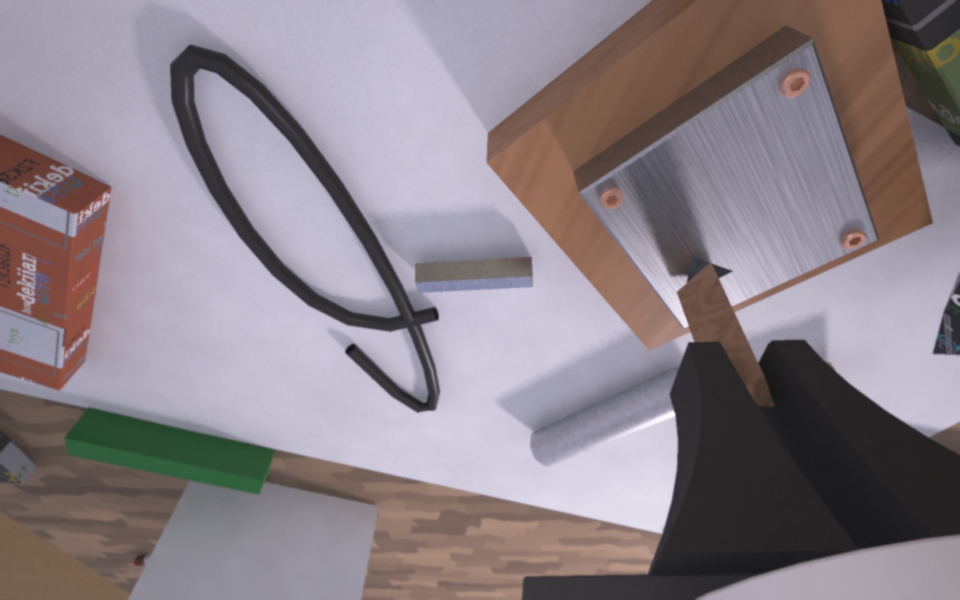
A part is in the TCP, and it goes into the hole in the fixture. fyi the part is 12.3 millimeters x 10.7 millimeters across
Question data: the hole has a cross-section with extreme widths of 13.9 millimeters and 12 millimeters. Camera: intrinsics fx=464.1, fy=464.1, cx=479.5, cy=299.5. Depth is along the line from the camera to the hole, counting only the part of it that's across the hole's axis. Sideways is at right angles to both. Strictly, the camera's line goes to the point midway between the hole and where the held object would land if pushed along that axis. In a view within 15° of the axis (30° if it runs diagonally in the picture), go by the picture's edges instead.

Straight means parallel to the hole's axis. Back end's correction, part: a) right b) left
a

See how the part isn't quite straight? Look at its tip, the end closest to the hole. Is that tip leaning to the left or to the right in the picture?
Right

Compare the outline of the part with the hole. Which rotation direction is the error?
Clockwise

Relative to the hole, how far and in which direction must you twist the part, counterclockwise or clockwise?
Twist it 38° counterclockwise.

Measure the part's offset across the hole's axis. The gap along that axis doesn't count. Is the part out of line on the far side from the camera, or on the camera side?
On the far side from the camera, 0.6 mm.

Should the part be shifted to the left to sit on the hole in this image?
No

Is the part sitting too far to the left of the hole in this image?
Yes

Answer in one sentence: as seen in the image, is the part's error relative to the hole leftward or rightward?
Its error is leftward.
